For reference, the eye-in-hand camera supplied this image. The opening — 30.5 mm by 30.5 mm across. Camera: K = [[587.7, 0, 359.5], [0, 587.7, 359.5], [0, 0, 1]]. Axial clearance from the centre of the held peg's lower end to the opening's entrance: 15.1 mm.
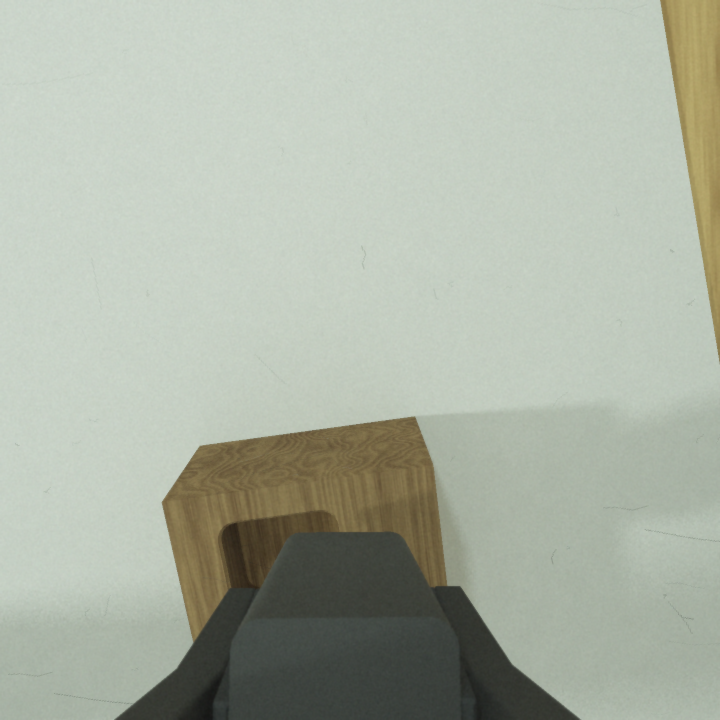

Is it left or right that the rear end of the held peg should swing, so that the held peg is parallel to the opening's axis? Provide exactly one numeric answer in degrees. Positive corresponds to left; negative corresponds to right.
-2

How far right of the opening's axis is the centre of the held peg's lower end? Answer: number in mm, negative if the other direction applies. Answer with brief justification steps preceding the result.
Tip at [345, 596], opening at [286, 571]
Gap along the axis ≈ 15.1 mm
Pushed straight in, it lands at [345, 561]
Its miss has a component of 58.0 px right
Scale that way ≈ 3.84 px/mm
Offset = 58.0 / 3.84 = 15.1 mm
So: 15.1

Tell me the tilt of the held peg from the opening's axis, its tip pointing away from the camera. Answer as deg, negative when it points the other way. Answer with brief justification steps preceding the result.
If it were straight, the held peg would be seen about 34° from end-on
It's seen about 15° from end-on
Its rear end leans 34 - 15 = 19° closer to the camera, so its tip points farther from the camera
So: 19

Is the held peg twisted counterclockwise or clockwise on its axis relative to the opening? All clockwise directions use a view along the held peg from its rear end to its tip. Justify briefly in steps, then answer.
Across its tip, its midline runs from [282, 597] to [408, 595]
Matched to the opening, that would run from [283, 606] to [407, 586]
So it's rolled about 8° clockwise
So: clockwise

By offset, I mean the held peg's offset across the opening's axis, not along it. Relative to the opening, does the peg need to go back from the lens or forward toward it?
Back from the lens, 4.2 mm.

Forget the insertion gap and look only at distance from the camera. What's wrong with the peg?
Too close to the camera.

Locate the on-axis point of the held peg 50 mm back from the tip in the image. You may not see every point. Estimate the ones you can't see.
[345, 689]

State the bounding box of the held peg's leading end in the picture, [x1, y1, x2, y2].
[281, 531, 408, 663]

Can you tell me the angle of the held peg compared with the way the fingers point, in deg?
8°

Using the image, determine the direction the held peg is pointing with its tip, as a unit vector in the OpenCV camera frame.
[-0.02, 0.12, 0.99]
